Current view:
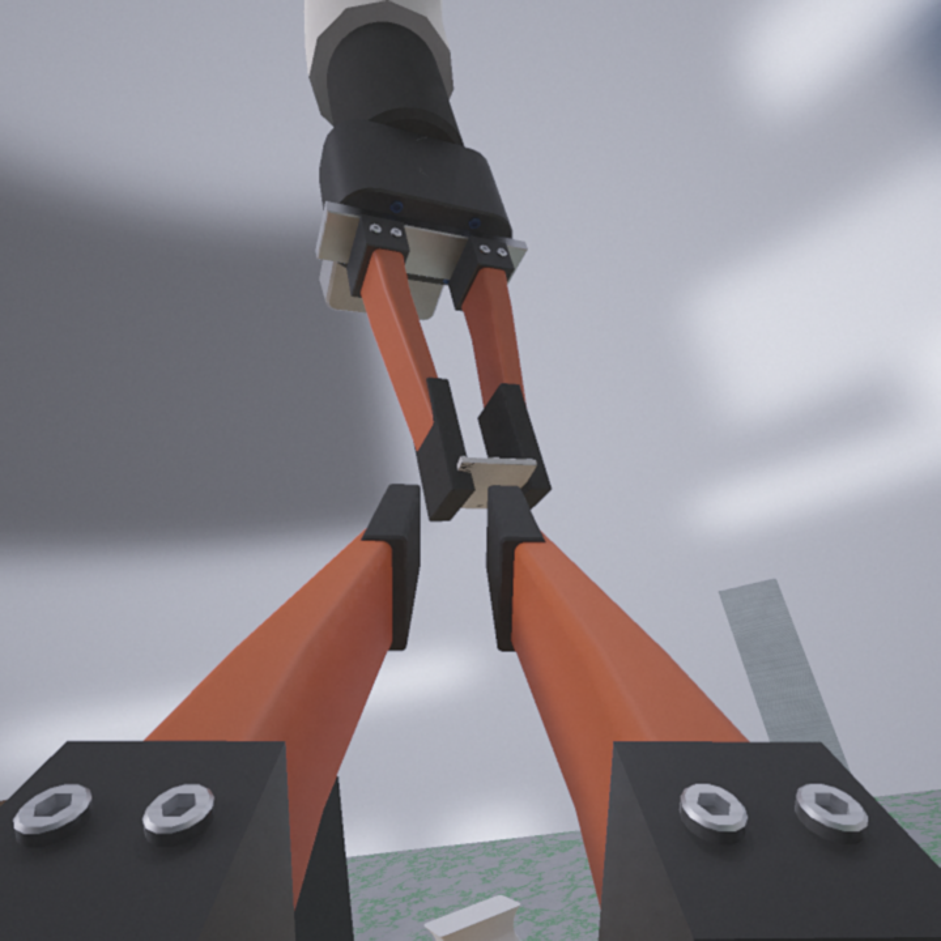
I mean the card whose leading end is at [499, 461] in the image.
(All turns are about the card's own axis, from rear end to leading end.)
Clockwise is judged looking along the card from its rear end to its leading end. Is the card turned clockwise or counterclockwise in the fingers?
counterclockwise

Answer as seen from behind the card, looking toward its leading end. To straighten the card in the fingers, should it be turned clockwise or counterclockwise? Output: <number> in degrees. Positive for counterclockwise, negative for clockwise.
-8
